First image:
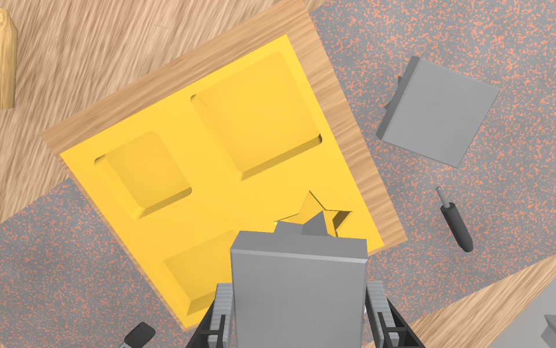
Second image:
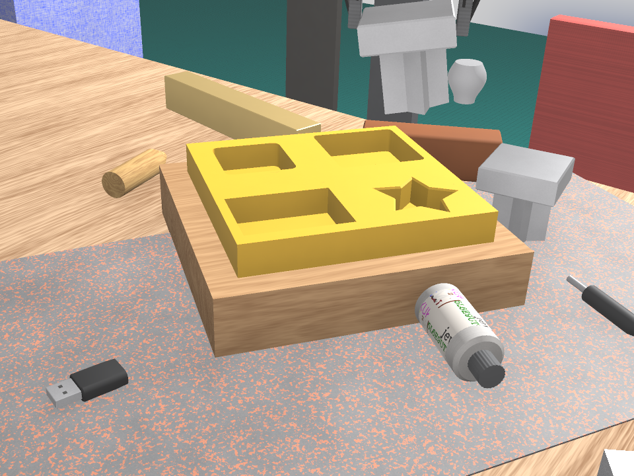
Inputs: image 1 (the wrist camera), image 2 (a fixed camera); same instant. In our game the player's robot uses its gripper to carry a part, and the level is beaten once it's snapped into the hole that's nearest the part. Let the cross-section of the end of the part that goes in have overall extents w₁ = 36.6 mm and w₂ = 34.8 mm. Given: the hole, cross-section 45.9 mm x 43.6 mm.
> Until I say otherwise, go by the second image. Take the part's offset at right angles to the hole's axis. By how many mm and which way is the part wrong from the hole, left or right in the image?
7 mm left
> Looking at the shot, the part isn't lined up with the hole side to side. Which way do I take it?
Right
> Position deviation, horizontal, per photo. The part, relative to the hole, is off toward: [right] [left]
Left
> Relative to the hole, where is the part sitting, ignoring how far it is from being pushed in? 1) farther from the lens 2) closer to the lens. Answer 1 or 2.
1
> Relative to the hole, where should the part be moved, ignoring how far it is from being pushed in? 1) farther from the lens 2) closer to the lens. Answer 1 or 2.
2
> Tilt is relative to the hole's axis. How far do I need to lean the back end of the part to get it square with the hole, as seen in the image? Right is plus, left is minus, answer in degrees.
9°
